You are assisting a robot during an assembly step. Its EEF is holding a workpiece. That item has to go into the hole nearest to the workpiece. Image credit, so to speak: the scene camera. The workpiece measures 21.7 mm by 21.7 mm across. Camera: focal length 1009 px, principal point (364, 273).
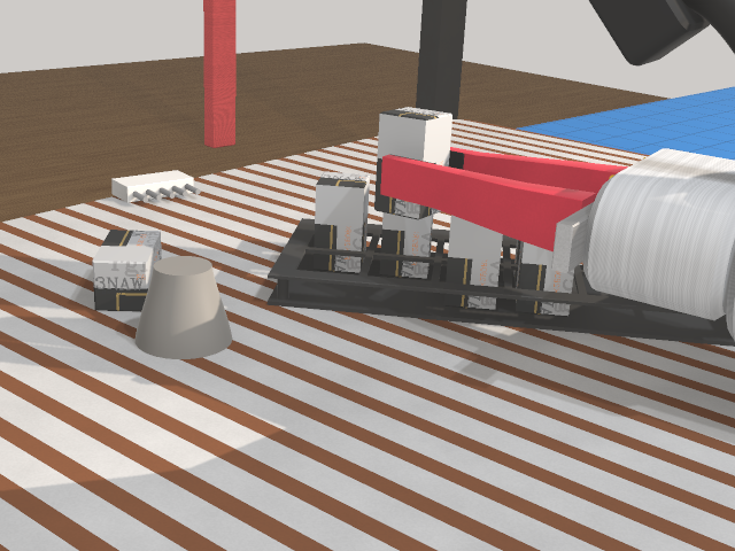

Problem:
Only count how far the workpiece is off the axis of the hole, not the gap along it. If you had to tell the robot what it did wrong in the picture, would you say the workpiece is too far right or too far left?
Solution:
I'd say it's too far right.
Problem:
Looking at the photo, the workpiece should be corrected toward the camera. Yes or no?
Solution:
No
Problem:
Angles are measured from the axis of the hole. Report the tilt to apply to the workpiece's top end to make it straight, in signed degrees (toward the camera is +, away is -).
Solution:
+2°
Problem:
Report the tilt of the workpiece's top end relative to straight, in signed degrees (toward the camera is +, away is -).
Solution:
-2°
